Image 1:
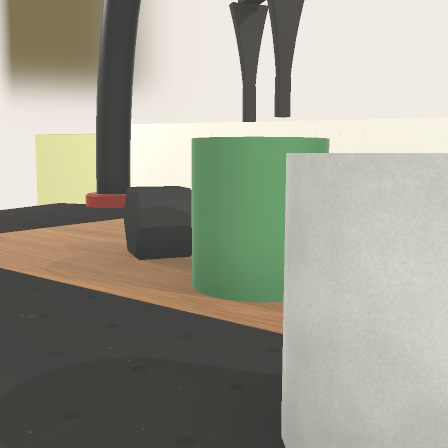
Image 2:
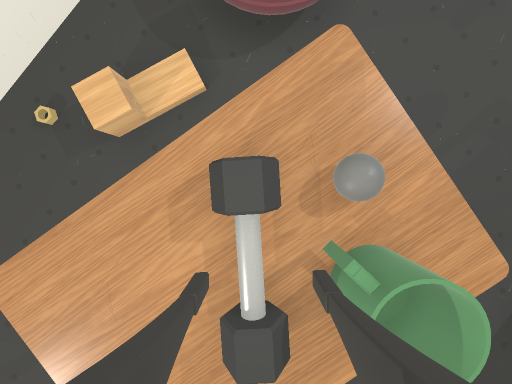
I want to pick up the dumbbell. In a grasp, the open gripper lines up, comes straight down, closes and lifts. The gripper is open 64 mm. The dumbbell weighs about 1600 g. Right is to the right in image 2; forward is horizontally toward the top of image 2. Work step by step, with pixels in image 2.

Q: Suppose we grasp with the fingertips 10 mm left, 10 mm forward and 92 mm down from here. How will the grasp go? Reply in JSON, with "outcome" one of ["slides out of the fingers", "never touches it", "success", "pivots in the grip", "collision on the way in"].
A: Open fingertips: (217, 234) and (282, 233)
Their height above the table: 23 mm
Way in: clear.
The fingers overlap it by 18 mm from their tips.
Width at the pads: 23 mm
Once gripped, the pads press on it head-on.
Weight: about 1600 g
Center of mass: (250, 262), 27 mm horizontally from the middle of where it's gripped
That's more twist than the pads can resist.
Answer: {"outcome": "pivots in the grip"}
